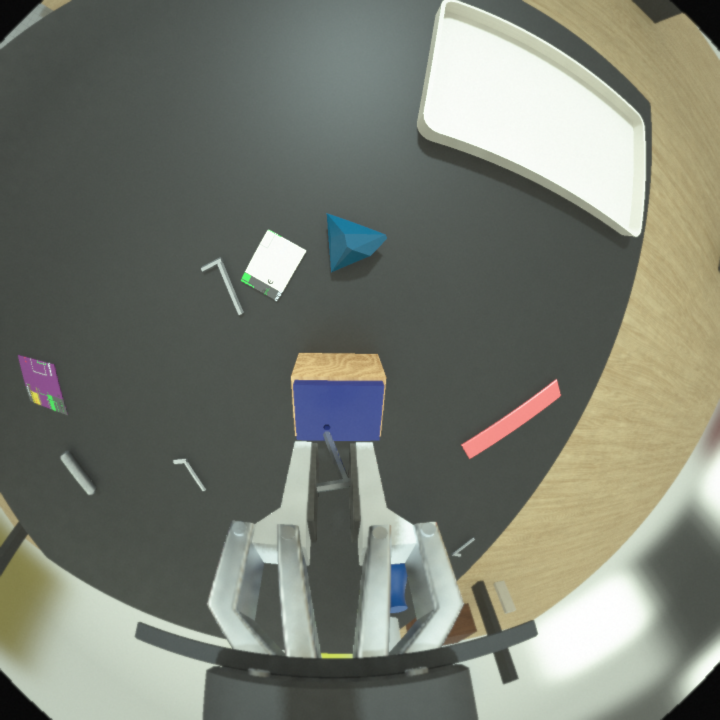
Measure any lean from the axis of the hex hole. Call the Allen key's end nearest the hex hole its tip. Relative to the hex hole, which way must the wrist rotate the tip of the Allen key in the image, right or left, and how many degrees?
Right, 14 degrees
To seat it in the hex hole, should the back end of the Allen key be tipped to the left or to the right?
left
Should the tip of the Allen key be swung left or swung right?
It should be swung right.
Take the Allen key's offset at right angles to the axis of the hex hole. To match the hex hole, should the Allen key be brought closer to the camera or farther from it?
Farther
